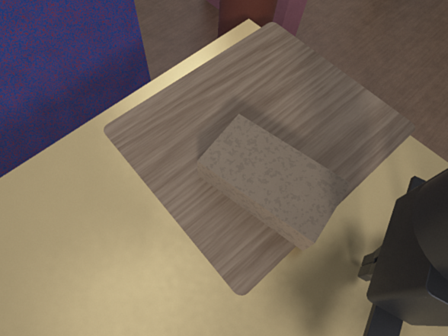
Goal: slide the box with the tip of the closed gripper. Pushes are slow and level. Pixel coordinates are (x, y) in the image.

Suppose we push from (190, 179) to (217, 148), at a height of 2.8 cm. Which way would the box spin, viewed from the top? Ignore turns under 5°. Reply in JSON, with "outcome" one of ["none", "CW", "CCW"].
{"outcome": "CW"}
